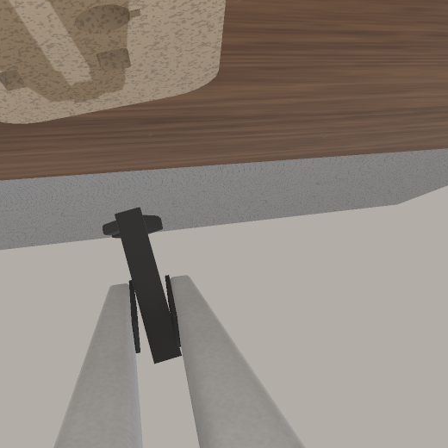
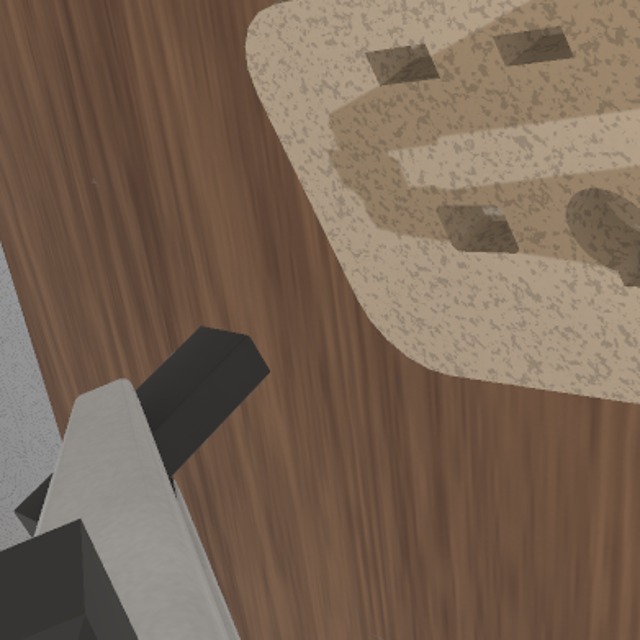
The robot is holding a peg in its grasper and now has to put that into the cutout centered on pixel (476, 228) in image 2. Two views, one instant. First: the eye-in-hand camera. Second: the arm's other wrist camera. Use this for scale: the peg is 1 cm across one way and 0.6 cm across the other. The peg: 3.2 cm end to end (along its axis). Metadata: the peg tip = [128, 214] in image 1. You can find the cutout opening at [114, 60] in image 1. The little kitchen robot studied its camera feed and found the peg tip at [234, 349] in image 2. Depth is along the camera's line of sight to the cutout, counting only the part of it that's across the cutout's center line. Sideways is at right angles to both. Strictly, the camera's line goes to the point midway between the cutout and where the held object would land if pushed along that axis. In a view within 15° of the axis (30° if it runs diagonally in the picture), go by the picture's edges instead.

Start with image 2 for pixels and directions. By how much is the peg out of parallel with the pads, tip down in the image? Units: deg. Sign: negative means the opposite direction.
-8

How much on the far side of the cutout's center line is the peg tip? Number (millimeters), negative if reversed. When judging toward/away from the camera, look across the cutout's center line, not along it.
8.1

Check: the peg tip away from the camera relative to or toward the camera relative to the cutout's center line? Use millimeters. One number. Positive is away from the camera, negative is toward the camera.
8.1

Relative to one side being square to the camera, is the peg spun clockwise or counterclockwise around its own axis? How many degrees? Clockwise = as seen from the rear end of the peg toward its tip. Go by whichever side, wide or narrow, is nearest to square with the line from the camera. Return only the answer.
clockwise, 32°

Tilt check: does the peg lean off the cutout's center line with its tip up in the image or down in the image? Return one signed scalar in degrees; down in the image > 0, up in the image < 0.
-5

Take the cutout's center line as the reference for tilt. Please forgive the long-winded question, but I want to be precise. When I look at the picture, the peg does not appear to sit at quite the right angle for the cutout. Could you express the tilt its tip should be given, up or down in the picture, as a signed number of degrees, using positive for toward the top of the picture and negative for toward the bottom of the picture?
-5°

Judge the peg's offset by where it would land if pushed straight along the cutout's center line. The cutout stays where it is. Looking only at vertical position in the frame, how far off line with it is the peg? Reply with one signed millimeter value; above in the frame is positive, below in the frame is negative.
+8.4 mm

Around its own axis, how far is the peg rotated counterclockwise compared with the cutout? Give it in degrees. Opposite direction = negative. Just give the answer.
-3
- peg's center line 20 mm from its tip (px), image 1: [152, 302]
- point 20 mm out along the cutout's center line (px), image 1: [129, 142]
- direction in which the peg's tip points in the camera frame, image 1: [-0.27, -0.91, 0.33]
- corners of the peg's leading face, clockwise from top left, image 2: [198, 325], [249, 335], [272, 373], [220, 361]
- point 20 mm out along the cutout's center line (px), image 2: [378, 317]
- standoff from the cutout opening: 33.5 mm
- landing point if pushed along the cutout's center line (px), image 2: [403, 205]
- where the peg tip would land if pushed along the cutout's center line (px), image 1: [105, 81]
